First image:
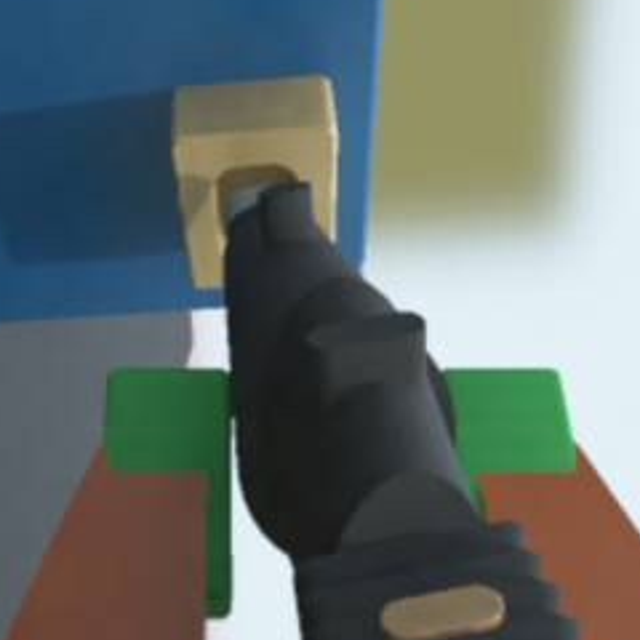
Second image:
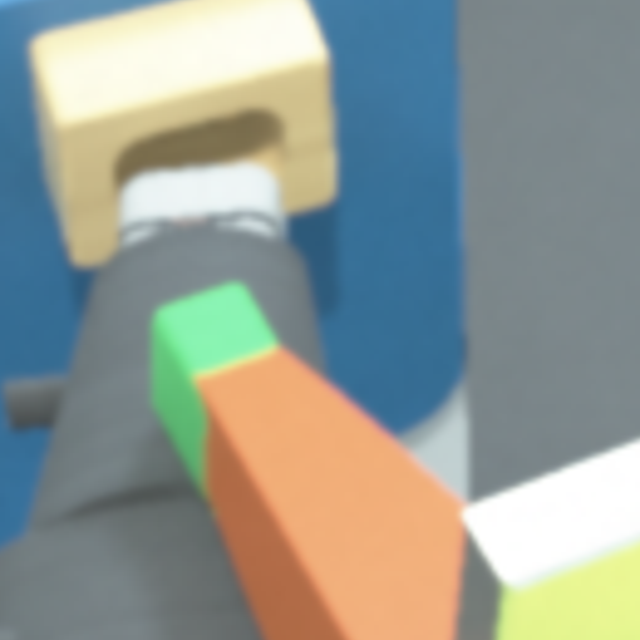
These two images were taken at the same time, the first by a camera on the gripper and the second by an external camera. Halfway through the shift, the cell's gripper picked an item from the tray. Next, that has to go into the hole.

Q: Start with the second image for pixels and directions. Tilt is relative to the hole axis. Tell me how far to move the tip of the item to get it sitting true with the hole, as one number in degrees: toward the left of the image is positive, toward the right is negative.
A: 14°
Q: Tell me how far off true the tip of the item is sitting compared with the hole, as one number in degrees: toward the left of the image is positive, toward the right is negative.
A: -14°
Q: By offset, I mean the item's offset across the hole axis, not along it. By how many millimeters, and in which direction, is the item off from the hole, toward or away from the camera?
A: 0.7 mm toward the camera
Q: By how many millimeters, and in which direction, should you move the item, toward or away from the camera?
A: 0.7 mm away from the camera
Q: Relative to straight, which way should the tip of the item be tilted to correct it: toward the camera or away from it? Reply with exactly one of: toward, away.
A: toward
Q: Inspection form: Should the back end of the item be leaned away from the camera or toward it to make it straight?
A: The back end should be leaned 11° away from the camera.
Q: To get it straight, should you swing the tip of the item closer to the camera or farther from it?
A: closer
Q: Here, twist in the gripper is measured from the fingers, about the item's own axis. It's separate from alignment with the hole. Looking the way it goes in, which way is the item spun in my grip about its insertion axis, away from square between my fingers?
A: Counterclockwise
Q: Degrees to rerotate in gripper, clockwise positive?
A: +9°
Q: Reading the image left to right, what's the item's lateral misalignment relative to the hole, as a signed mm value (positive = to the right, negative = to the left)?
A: -1.1 mm
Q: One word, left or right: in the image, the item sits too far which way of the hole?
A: left
